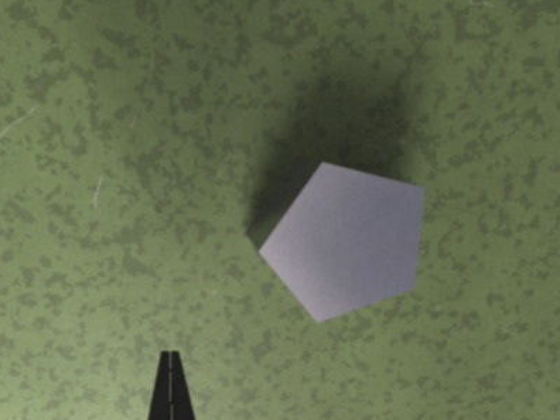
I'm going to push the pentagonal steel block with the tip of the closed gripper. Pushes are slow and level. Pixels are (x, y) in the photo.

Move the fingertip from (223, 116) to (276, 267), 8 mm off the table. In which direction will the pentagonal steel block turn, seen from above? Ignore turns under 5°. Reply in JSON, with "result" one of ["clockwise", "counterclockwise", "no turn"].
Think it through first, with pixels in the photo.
In the photo, it goes mostly down.
The center of mass is at (332, 235). Projected to the push's height, it's at (328, 233).
The push's line passes left of the center of mass.
Pushing down, left of the center of mass, turns it counterclockwise.
Answer: {"result": "counterclockwise"}
